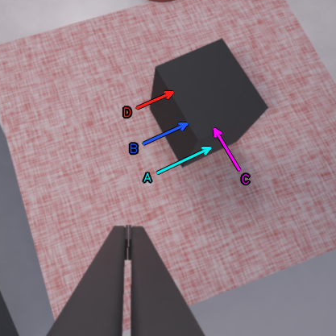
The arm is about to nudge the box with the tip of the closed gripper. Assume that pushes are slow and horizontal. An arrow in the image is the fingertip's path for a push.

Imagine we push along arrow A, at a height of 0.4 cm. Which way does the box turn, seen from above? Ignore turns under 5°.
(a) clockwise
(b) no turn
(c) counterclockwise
c
